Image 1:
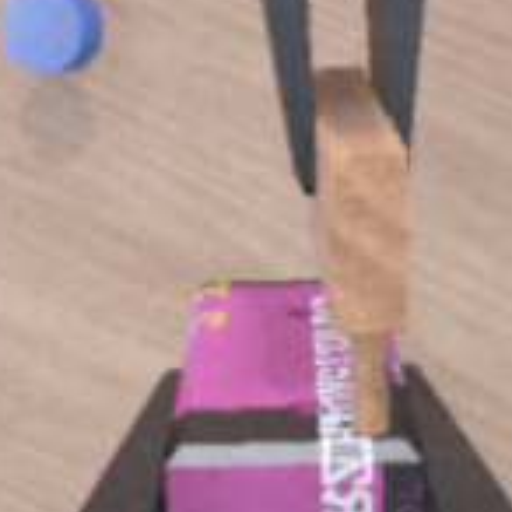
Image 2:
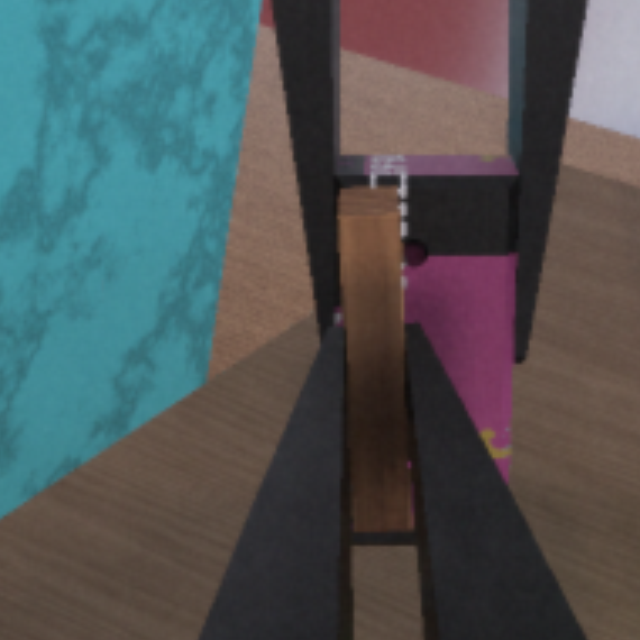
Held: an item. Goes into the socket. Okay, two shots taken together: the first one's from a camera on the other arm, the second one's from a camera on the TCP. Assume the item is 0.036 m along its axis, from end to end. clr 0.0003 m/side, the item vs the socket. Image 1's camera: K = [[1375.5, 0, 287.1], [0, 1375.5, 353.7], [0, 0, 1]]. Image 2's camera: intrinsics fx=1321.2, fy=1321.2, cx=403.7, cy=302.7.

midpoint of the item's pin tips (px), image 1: (355, 372)
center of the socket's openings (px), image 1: (305, 355)
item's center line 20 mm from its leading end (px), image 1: (351, 227)
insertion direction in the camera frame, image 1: [0.03, 0.93, 0.35]
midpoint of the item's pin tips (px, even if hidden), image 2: (374, 309)
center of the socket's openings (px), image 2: (413, 356)
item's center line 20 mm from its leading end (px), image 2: (375, 345)
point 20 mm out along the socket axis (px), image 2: (414, 401)
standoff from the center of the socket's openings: 0.08 cm
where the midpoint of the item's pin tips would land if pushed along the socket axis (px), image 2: (374, 307)
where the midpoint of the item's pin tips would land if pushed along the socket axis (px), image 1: (355, 377)
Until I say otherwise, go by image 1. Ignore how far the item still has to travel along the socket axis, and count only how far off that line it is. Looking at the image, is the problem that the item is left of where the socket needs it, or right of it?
It's right of it.
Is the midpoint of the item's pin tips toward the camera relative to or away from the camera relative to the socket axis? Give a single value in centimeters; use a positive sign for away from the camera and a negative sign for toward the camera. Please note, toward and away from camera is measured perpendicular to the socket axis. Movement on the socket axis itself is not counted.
-0.84
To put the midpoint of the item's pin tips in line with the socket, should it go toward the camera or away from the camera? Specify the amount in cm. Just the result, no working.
away, 0.84 cm
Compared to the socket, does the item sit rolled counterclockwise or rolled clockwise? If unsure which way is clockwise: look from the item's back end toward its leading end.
counterclockwise
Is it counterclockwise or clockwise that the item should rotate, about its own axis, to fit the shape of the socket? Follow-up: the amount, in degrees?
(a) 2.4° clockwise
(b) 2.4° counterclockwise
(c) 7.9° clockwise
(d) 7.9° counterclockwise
a
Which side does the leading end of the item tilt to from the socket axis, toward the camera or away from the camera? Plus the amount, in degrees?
away, 2.0°
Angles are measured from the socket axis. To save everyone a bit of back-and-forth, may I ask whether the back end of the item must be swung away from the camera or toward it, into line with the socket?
Away
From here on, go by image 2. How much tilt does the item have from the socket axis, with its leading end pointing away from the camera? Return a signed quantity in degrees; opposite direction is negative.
1.9
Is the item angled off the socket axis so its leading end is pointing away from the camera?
yes
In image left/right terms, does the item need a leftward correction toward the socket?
No
